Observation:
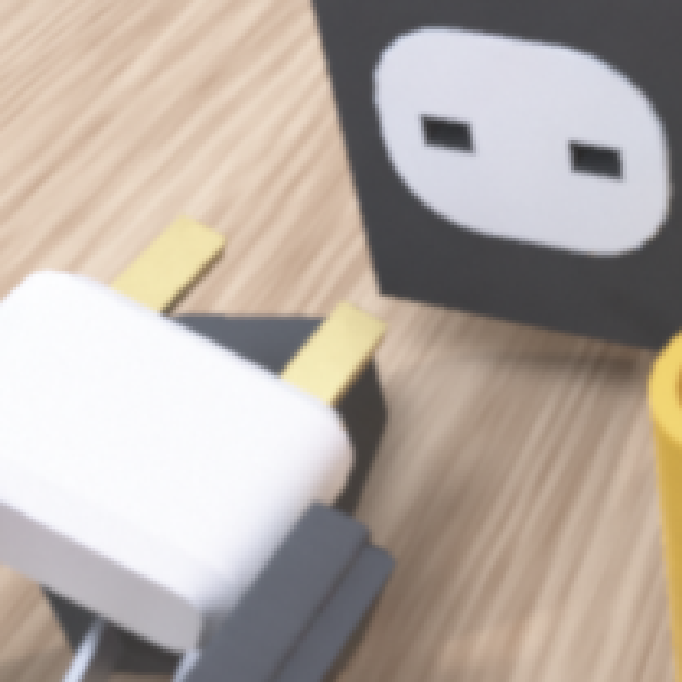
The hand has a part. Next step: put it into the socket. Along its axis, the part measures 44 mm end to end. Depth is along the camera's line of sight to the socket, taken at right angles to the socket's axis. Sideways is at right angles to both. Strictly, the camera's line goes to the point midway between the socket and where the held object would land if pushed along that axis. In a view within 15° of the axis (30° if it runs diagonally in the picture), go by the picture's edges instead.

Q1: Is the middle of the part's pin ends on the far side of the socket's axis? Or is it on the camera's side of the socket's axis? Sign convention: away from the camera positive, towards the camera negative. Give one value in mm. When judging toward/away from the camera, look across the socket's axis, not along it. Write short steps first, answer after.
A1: Leading end at (285, 276), socket at (520, 147)
Gap along the axis ≈ 31.3 mm
Pushed straight in, it lands at (408, 136)
Its miss has a component of 59.9 px away from the camera
Scale that way ≈ 5.11 px/mm
Offset = 59.9 / 5.11 = 11.7 mm
=> 11.7

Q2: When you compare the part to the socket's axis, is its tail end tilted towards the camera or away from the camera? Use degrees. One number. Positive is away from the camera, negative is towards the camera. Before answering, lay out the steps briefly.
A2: If it were straight, the part would be seen about 53° from end-on
It's seen about 56° from end-on
Its tail end leans 56 - 53 = 3° away from the camera, so its leading end points towards the camera
=> 3

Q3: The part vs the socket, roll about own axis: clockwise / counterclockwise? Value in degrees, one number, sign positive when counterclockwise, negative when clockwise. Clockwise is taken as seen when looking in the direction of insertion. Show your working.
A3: Across its leading end, its midline runs from (182, 221) to (387, 331)
Matched to the socket, that would run from (186, 254) to (387, 299)
So it's rolled about 24° clockwise
=> -24

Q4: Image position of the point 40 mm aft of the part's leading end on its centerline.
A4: (68, 525)

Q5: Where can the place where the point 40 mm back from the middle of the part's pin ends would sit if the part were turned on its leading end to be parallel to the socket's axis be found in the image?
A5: (72, 518)

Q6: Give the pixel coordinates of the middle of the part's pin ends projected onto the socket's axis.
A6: (409, 292)

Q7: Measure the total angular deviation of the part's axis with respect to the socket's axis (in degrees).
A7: 3 deg
